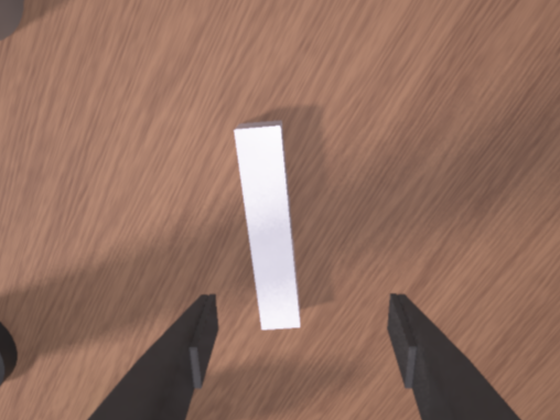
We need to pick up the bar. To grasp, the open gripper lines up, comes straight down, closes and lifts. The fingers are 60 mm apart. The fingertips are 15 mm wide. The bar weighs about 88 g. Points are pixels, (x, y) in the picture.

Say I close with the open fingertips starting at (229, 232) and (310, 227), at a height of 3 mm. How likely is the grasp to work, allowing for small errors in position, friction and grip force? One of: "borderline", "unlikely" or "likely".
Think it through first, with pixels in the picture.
Way in: clear.
The fingers overlap it by 20 mm from their tips.
Width at the pads: 28 mm
Once gripped, the pads press on it head-on.
Weight: about 88 g
Center of mass: (271, 231), 3 mm horizontally from the middle of where it's gripped
The pads can hold that.
Answer: likely
